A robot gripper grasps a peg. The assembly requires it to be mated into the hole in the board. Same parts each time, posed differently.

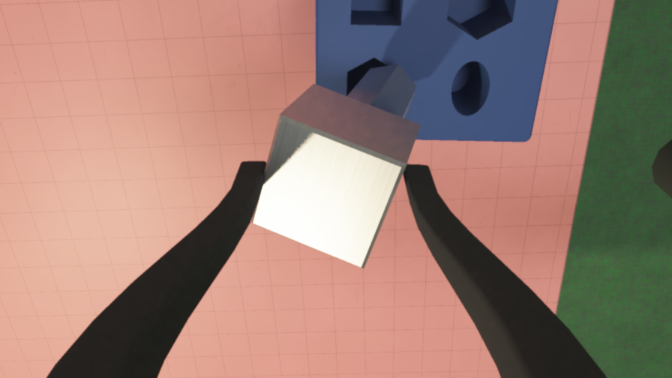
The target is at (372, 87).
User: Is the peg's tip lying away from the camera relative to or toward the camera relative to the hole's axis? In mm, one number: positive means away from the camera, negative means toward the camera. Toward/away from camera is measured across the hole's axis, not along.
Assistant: -1
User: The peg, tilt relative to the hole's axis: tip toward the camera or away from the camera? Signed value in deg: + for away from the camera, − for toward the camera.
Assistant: 5.0
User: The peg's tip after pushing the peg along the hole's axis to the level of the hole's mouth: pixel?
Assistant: (386, 82)
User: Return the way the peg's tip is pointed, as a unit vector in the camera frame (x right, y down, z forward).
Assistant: [0.25, -0.42, 0.87]
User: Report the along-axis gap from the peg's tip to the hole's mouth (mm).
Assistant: 13 mm

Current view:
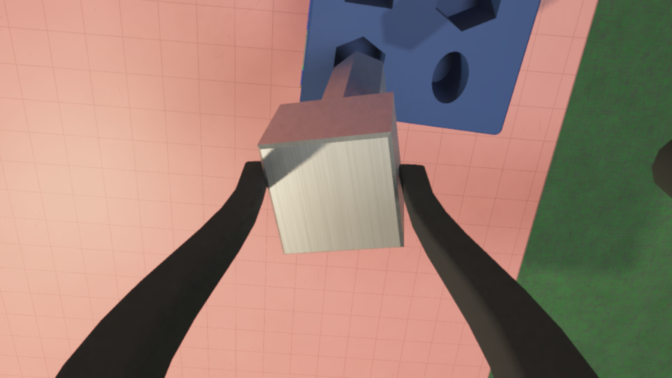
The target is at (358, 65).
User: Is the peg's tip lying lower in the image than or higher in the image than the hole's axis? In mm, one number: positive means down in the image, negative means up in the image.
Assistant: -1
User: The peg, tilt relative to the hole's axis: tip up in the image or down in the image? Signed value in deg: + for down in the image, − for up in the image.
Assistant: -1.3
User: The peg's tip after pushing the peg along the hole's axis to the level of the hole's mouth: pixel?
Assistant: (358, 63)
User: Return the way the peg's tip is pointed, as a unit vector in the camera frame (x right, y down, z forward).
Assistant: [0.11, -0.48, 0.87]
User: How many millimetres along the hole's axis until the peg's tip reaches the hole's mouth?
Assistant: Can't tell exactly when looking along the axis: about 16 to 44 mm. A side view would help.

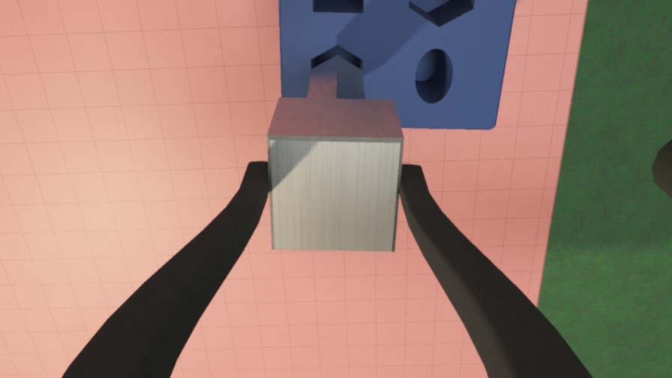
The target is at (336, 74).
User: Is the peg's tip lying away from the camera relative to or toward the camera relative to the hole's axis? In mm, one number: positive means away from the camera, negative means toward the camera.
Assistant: 0
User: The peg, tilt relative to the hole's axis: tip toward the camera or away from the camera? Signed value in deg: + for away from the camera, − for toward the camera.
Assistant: 0.0
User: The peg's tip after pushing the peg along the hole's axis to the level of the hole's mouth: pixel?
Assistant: (336, 74)
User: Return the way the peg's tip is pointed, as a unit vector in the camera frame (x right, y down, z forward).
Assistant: [0.01, -0.46, 0.89]
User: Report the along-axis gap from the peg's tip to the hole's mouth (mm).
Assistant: 14 mm

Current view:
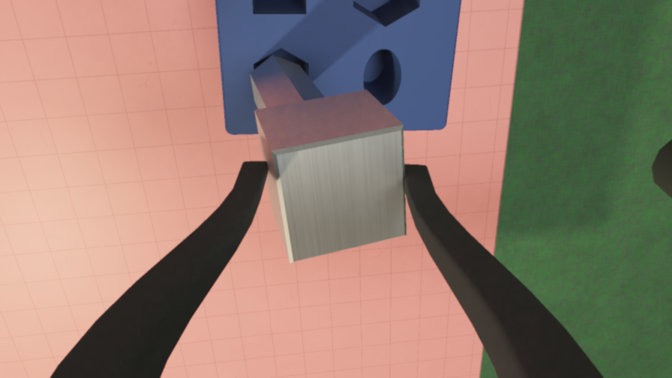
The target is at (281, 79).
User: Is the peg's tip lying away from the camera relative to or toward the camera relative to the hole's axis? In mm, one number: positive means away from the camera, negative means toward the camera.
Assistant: 1
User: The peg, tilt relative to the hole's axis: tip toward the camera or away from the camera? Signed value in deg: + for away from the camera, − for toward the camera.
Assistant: -0.5
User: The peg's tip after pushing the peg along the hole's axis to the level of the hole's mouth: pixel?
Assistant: (276, 80)
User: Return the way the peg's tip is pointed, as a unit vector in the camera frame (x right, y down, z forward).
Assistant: [-0.27, -0.45, 0.85]
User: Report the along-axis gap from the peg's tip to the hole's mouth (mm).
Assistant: 4 mm

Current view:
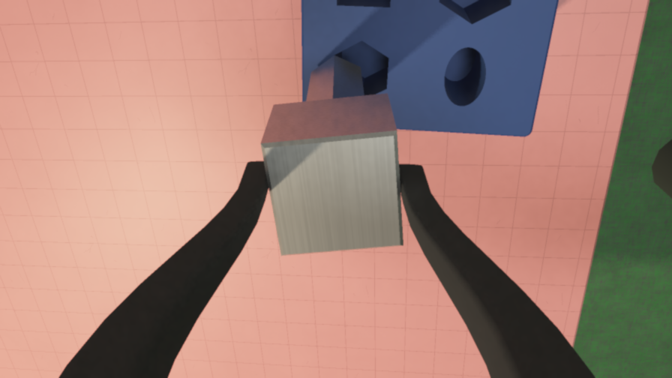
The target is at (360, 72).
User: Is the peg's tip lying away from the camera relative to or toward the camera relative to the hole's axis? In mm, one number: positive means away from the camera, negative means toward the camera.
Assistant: 7
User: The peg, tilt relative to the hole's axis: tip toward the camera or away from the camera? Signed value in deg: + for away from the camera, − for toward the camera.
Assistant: 2.3
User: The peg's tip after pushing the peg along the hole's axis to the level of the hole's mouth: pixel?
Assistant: (337, 81)
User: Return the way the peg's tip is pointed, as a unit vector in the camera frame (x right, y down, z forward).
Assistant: [0.01, -0.46, 0.89]
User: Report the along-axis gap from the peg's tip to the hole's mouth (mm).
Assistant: 2 mm

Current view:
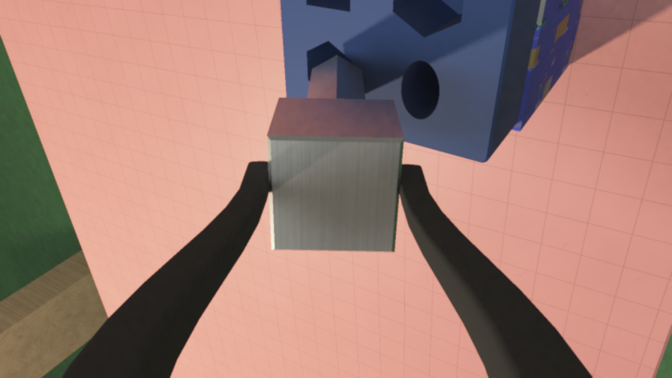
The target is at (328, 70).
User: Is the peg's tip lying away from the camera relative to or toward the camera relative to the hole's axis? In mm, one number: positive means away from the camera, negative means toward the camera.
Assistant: -5
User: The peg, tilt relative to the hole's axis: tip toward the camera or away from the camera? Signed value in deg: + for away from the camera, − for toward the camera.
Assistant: 29.6
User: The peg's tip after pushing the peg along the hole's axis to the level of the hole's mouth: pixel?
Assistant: (344, 78)
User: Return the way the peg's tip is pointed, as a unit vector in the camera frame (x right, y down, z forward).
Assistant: [0.01, -0.46, 0.89]
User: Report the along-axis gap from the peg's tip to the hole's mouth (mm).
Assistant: 7 mm

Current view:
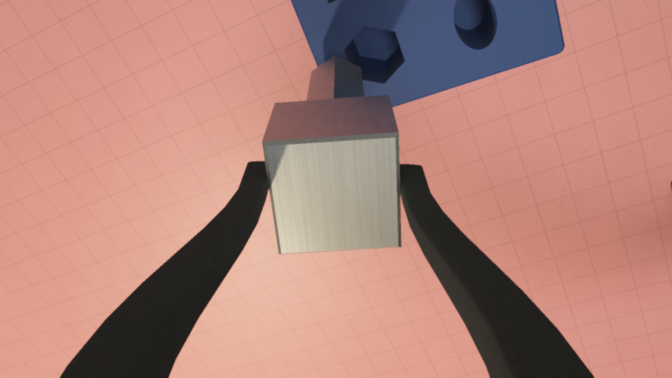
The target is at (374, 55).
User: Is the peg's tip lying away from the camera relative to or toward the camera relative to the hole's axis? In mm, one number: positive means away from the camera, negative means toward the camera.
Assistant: 14
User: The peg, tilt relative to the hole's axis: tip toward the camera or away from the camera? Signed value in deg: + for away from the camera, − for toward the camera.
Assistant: 2.7
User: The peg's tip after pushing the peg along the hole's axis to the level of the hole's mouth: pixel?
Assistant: (339, 76)
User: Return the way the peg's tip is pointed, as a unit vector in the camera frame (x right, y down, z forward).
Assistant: [0.01, -0.46, 0.89]
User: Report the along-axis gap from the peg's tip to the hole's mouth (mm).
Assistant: 9 mm

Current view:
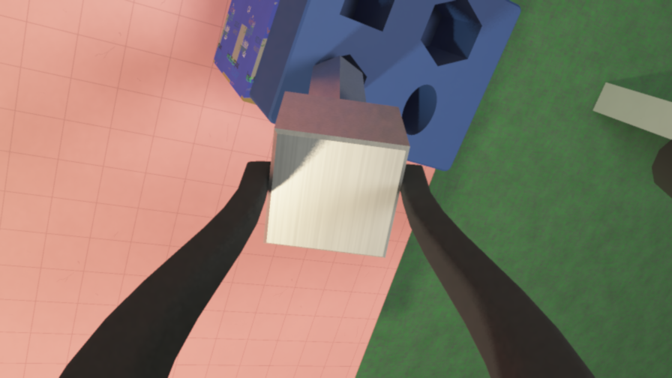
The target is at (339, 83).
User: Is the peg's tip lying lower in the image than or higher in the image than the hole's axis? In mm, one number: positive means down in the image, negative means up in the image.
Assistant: -1
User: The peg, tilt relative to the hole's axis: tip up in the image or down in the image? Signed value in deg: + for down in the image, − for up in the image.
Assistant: -2.5
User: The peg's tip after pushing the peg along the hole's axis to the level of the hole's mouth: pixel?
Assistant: (332, 81)
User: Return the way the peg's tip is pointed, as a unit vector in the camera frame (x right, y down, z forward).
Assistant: [0.01, -0.46, 0.89]
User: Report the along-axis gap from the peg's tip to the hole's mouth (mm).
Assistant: 5 mm
